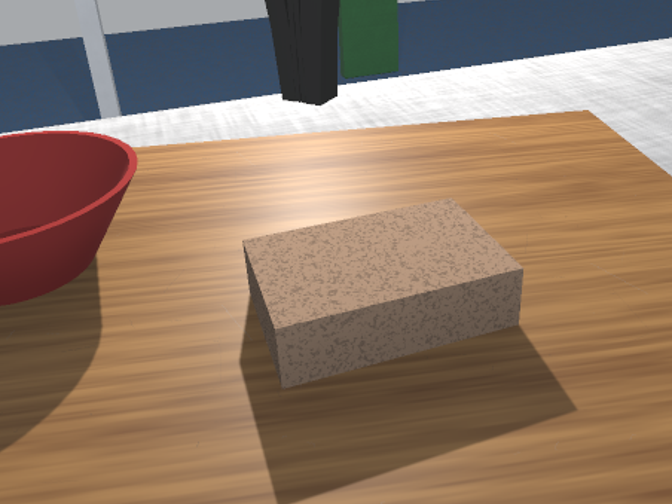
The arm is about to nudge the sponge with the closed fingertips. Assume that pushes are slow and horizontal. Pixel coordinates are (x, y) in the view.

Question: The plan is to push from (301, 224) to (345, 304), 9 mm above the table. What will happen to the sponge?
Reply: It slides, and turns counterclockwise by about 35° (seen from above).
